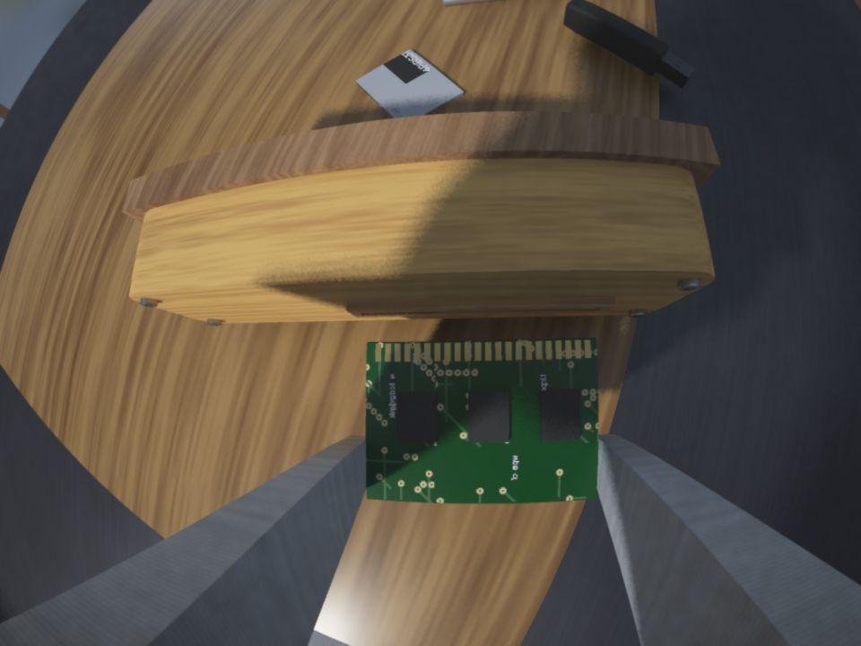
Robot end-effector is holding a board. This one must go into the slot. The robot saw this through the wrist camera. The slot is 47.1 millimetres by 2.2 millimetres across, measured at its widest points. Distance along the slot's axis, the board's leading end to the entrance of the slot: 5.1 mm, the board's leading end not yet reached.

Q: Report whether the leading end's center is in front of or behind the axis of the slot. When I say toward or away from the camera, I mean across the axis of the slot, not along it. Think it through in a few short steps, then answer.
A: Leading end at (481, 340), slot at (481, 311)
Gap along the axis ≈ 5.1 mm
Pushed straight in, it lands at (481, 315)
Its miss has a component of 4.1 px away from the viewer
Scale that way ≈ 1.0 px/mm
Offset = 4.1 / 1.0 = 4.1 mm
Answer: Behind
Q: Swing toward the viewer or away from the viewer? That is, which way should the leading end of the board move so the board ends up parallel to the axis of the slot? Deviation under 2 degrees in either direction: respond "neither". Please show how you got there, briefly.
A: Leading end at (481, 340)
30 mm back along its center line: (481, 490)
If it were straight, that would be at (481, 491)
The difference has a component of 0.1 px away from the viewer
At about 1.25 px/mm, that's 0.1 / 1.25 = 0.1 mm
Its back end leans asin(0.1 / 30) = 0° that way
Answer: neither
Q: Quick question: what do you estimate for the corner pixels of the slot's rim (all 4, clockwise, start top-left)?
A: (359, 313), (602, 308), (599, 310), (363, 315)
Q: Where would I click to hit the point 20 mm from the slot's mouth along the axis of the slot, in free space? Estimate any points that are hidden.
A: (482, 418)
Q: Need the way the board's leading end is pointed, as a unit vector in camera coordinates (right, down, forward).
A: [0.00, -0.99, 0.17]
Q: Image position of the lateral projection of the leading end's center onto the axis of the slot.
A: (481, 338)
